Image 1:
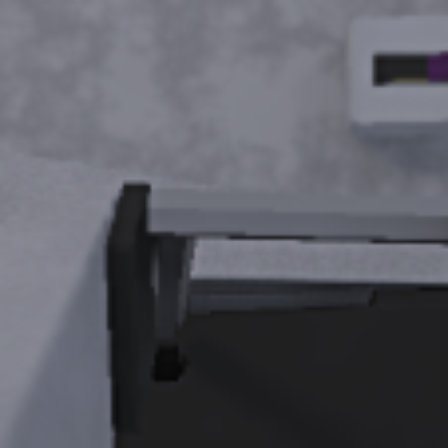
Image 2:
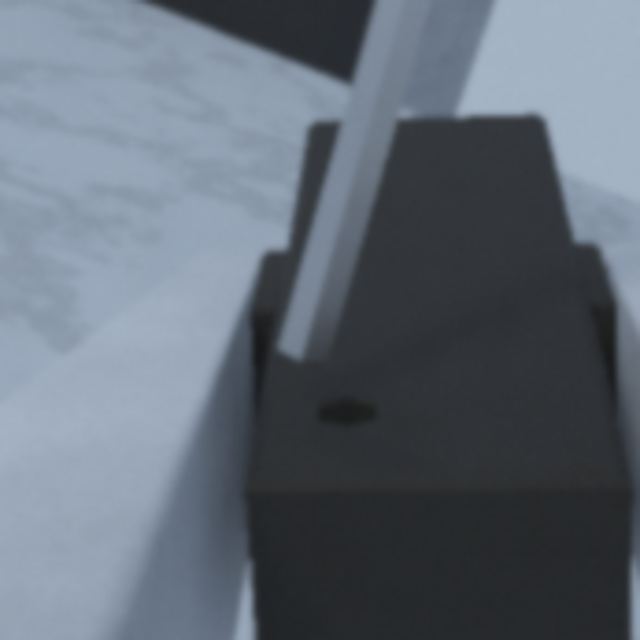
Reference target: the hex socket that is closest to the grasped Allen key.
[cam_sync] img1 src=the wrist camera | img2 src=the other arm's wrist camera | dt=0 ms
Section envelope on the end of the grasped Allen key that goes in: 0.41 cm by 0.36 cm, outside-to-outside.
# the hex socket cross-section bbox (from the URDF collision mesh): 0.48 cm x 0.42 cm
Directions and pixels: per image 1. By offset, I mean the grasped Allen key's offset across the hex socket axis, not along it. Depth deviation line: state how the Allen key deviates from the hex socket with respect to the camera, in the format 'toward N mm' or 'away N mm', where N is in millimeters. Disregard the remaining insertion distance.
away 3.0 mm
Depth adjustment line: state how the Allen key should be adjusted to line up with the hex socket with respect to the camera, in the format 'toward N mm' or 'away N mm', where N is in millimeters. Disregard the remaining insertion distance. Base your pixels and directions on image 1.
toward 3.0 mm
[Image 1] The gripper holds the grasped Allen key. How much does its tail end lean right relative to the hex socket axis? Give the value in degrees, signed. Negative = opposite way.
2
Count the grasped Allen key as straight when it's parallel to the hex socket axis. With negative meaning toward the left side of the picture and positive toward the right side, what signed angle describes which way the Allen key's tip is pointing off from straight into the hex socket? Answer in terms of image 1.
-2°
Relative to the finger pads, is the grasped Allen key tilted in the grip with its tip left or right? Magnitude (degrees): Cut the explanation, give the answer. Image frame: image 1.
5° left
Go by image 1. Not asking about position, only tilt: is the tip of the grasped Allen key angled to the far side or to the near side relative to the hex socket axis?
far side
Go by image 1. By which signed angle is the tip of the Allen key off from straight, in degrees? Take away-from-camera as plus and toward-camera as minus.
+18°
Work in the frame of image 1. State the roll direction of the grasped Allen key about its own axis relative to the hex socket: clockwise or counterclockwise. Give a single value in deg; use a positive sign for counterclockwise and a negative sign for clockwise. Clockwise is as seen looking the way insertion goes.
-3
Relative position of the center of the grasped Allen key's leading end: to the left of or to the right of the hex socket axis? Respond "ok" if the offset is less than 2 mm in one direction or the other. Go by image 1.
ok
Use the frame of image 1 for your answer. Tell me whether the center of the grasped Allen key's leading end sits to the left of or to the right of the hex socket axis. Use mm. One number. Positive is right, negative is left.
0.5
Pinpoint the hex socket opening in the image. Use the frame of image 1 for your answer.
x=166, y=363
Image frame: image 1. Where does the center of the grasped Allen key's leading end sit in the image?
x=164, y=321
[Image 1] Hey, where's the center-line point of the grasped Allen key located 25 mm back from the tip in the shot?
x=167, y=289
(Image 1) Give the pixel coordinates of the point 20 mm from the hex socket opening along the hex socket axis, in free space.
x=153, y=285
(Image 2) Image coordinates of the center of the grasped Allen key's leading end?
x=302, y=354
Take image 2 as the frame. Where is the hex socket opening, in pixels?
x=348, y=410
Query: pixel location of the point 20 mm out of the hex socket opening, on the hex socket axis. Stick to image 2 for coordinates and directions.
x=336, y=144
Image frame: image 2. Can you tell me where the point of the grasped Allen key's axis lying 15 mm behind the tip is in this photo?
x=359, y=157
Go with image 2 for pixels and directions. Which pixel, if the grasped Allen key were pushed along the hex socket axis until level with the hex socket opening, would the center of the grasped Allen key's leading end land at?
x=305, y=410
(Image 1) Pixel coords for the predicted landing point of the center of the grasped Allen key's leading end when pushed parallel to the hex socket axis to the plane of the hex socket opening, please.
x=167, y=338
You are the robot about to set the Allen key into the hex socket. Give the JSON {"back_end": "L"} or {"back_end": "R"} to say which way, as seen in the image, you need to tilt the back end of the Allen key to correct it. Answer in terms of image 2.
{"back_end": "L"}
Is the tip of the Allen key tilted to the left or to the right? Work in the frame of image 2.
The tip is tilted to the left.
